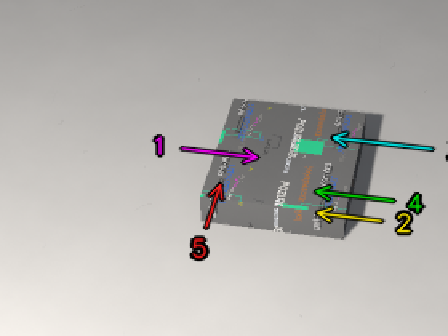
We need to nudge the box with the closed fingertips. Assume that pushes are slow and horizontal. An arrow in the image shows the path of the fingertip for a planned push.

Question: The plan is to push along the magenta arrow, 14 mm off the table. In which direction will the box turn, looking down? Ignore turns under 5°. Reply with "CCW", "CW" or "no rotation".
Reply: no rotation
